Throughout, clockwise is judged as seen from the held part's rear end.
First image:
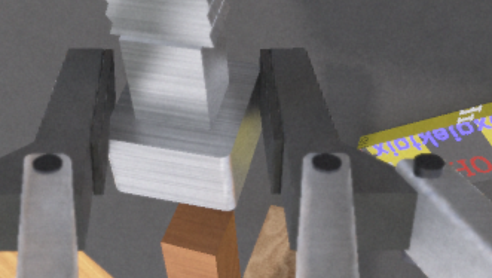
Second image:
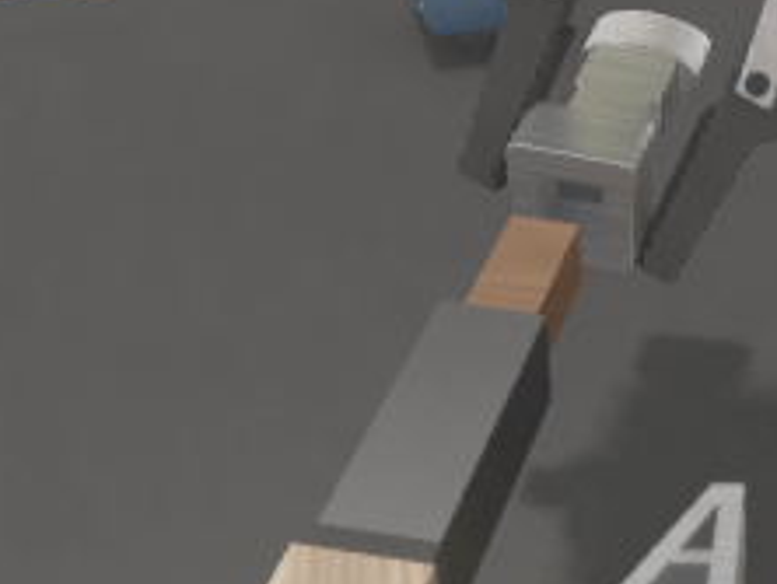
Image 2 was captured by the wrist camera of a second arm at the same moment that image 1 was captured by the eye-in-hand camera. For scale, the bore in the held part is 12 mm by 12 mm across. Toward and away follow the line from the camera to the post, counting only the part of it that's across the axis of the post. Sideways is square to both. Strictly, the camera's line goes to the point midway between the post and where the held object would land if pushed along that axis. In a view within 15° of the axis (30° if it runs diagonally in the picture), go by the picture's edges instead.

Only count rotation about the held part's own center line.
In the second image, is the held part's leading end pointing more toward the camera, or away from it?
toward
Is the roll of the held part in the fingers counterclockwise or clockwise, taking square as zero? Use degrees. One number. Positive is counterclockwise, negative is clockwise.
-17
